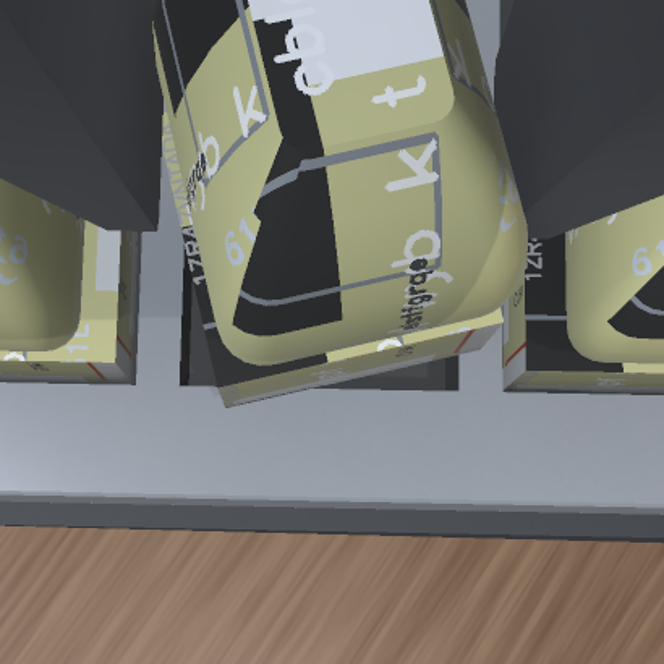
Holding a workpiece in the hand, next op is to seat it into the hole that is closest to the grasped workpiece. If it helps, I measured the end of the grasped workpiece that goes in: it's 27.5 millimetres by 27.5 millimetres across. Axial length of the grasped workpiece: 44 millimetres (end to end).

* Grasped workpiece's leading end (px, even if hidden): [322, 259]
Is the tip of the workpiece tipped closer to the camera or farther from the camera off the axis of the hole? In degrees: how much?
0°
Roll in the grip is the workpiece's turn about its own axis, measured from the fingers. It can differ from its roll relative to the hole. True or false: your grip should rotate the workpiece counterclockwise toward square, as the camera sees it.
False
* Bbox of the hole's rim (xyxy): [179, 120, 459, 391]
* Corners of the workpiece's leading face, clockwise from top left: [178, 173], [410, 121], [470, 347], [231, 403]
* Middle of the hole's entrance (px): [321, 253]
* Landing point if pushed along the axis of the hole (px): [320, 274]
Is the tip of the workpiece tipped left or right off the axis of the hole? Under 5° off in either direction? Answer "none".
none
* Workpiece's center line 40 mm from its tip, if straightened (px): [342, 67]
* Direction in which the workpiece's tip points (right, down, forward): [0.00, 0.12, 0.99]
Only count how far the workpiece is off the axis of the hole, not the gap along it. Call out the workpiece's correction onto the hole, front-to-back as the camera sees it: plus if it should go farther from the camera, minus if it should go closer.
+2 mm
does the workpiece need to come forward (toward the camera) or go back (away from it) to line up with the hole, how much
back, 2 mm
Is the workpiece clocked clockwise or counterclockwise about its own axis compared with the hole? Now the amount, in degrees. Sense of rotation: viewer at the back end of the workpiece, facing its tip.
Counterclockwise, 14°
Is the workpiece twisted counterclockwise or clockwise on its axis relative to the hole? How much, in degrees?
Counterclockwise, 14°
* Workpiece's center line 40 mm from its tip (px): [343, 67]
